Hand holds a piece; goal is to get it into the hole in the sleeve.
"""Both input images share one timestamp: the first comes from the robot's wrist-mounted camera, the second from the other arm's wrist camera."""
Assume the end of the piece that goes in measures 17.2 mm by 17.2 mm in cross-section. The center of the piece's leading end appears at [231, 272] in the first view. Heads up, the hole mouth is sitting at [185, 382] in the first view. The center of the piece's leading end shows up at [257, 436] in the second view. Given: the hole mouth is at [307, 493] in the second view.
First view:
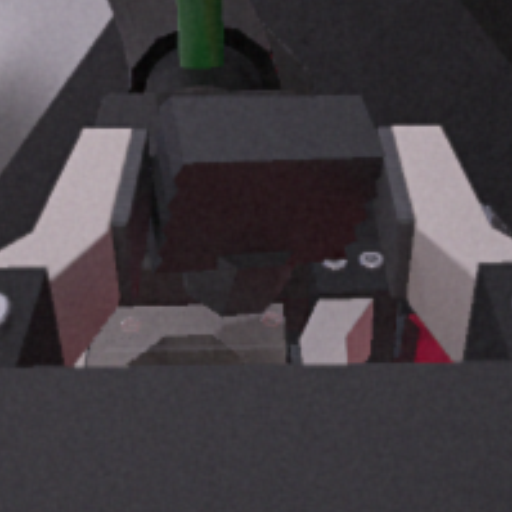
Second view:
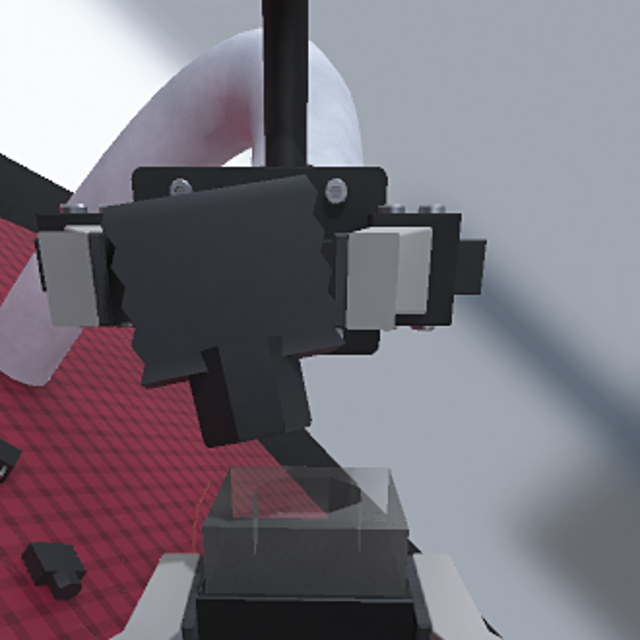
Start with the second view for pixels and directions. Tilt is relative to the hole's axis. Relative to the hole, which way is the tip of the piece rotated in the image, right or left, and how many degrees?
Right, 11 degrees
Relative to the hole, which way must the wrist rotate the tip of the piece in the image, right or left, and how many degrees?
Left, 11 degrees
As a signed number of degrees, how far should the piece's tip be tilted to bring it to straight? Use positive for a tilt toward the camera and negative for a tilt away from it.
-12°
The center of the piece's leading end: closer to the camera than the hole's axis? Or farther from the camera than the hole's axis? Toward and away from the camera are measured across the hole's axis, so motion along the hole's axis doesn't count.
Closer
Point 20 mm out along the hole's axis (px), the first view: [178, 295]
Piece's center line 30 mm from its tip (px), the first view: [270, 152]
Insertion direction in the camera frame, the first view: [0.00, 0.84, 0.54]
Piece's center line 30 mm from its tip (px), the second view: [214, 242]
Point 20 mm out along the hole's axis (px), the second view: [308, 384]
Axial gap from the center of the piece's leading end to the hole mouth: 13.5 mm
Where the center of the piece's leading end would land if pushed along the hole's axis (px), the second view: [259, 515]
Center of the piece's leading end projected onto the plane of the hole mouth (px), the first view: [233, 328]
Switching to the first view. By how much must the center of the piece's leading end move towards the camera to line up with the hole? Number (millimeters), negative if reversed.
10.6
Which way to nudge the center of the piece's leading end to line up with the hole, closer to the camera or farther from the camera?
Closer
